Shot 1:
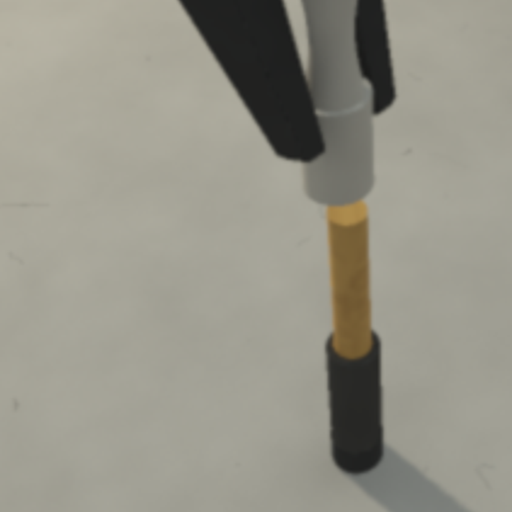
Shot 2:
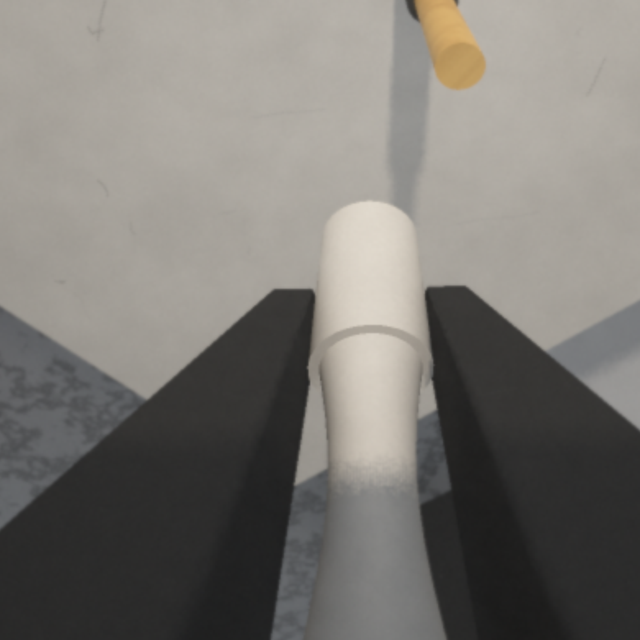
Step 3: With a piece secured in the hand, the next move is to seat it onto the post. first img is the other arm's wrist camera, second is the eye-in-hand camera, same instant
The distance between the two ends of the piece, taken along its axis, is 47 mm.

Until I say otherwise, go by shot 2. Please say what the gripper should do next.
Shift the piece 19.6 mm right and 11.9 mm toward the camera. Then slide it straight on.
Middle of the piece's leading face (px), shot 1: [338, 182]
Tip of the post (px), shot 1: [347, 210]
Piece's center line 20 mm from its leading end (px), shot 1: [334, 100]
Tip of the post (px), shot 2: [460, 66]
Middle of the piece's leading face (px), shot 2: [369, 238]
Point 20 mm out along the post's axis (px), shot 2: [481, 117]
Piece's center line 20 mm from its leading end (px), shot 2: [370, 355]
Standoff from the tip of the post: 29.0 mm
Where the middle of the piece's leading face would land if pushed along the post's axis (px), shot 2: [368, 140]
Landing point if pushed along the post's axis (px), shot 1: [343, 287]

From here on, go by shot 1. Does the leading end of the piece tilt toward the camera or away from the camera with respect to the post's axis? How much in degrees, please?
0 deg

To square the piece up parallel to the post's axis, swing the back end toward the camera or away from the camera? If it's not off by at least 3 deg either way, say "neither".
neither
